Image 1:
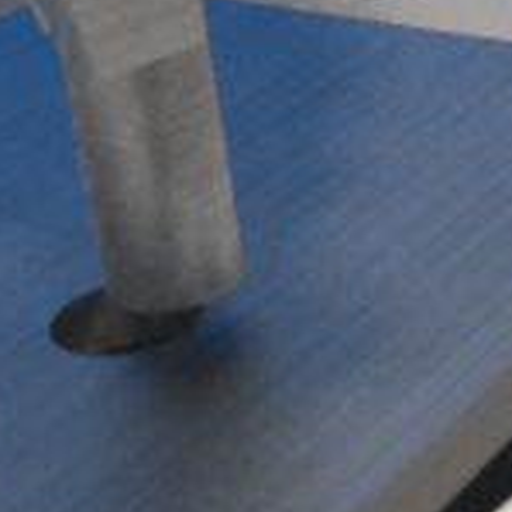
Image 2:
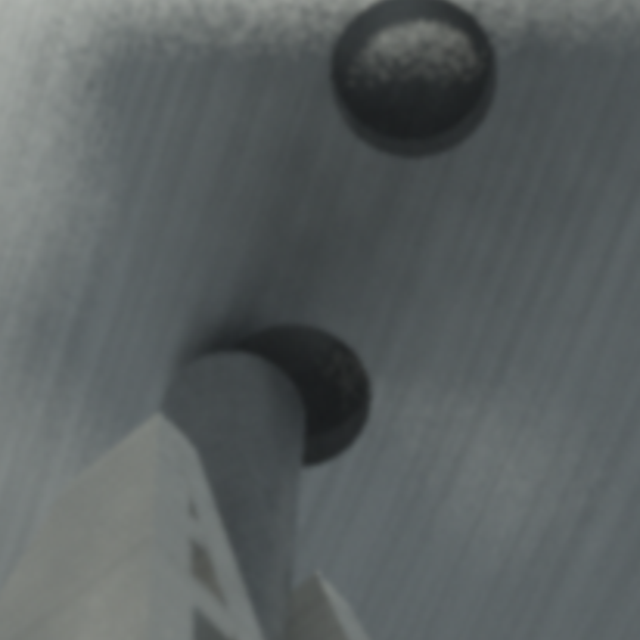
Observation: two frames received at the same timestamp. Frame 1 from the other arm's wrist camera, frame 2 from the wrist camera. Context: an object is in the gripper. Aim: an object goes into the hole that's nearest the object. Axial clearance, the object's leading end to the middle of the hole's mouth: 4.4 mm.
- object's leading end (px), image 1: (175, 278)
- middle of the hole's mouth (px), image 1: (127, 316)
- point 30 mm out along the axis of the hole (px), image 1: (78, 49)
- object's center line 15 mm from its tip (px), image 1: (151, 145)
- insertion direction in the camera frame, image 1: [0.05, 0.92, 0.40]
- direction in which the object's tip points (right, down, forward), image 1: [0.06, 0.92, 0.38]
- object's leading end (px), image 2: (231, 418)
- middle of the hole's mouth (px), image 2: (292, 398)
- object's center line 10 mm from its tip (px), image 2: (223, 464)
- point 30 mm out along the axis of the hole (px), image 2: (273, 543)
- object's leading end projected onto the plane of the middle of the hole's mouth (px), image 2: (235, 400)
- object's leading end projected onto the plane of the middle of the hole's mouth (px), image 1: (181, 315)
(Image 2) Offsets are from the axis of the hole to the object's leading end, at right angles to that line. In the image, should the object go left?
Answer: No
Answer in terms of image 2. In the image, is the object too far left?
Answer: Yes
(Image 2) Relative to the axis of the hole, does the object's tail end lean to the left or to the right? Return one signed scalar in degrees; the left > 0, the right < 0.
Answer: -1
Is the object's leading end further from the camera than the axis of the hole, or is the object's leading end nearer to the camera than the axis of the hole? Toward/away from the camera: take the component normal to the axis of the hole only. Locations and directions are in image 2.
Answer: further
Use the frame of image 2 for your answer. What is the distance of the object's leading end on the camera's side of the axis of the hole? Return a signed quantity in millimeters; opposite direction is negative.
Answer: -1.3
